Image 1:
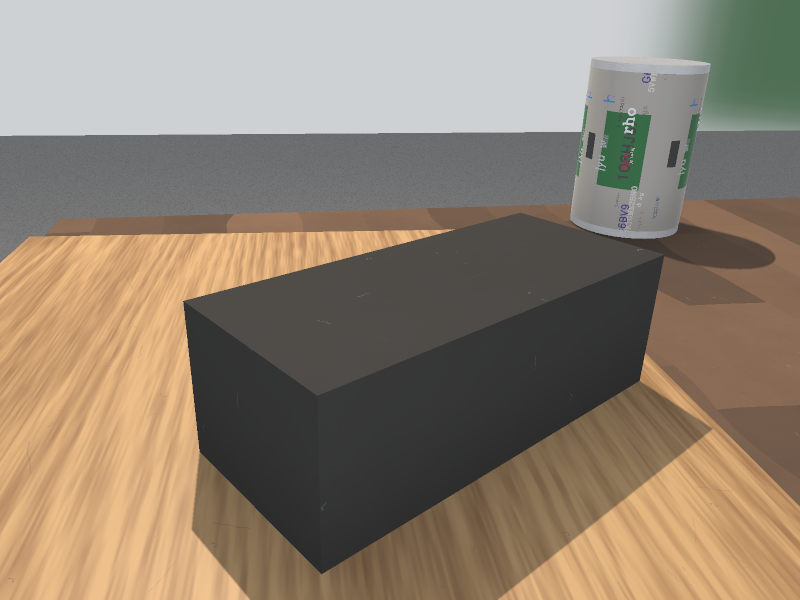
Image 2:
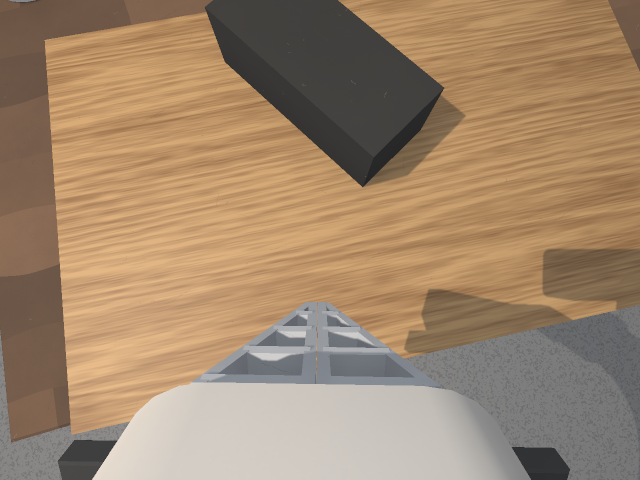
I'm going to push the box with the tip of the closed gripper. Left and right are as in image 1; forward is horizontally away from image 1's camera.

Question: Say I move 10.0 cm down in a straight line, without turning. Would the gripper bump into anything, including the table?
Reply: No
